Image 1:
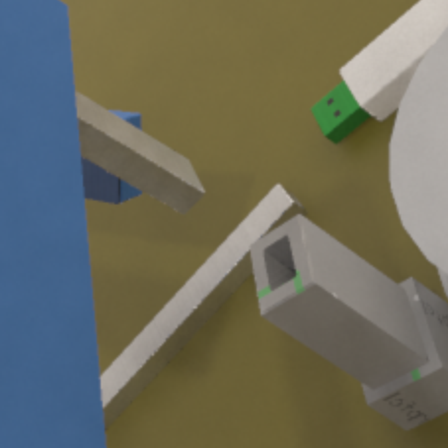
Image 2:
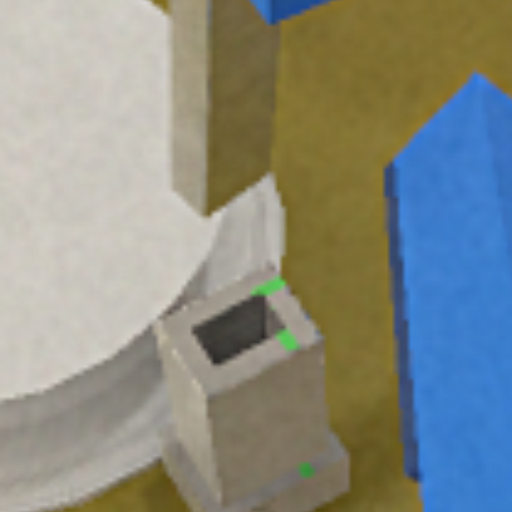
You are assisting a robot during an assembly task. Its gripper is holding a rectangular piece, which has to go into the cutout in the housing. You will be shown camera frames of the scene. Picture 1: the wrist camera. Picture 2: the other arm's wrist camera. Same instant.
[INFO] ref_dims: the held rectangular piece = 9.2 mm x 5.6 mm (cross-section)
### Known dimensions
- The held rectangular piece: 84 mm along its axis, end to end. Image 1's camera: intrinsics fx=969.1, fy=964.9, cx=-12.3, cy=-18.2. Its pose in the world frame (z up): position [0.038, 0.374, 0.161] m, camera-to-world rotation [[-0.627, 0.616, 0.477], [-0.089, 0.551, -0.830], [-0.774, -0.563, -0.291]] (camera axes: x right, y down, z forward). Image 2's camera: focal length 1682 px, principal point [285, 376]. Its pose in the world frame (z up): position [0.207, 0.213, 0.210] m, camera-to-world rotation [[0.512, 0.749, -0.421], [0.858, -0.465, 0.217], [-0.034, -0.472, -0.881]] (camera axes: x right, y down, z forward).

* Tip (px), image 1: [187, 187]
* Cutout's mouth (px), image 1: [279, 262]
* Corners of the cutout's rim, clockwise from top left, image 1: [262, 249], [287, 233], [297, 276], [270, 292]
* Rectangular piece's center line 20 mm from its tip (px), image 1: [99, 135]
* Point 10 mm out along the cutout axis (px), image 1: [240, 235]
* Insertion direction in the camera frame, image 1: [0.77, 0.56, 0.29]
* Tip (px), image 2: [220, 181]
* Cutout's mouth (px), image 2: [238, 328]
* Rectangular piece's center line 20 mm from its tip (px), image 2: [225, 50]
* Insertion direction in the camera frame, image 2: [0.03, 0.47, 0.88]
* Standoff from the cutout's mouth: 25.7 mm
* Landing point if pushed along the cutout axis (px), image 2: [235, 308]
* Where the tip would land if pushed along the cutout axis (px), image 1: [291, 260]

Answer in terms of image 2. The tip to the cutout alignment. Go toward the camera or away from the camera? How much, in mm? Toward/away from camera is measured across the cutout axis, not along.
Toward, 2.8 mm

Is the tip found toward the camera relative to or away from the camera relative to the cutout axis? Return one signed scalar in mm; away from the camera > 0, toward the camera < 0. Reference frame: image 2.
2.8

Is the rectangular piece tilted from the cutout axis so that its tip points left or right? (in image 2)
Left

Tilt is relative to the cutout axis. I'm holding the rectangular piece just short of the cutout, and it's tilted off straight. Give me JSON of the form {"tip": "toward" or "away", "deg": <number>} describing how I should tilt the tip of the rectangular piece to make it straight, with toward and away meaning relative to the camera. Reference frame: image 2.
{"tip": "away", "deg": 2}

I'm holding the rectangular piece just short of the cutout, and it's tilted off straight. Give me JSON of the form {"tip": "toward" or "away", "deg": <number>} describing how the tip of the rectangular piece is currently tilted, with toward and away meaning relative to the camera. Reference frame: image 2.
{"tip": "toward", "deg": 2}

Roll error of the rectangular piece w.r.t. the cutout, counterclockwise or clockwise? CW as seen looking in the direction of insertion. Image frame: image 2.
Counterclockwise

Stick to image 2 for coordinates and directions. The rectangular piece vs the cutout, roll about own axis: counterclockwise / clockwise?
Counterclockwise

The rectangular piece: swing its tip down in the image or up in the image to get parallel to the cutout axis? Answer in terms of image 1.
Down

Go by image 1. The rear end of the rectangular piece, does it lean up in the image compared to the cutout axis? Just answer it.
No
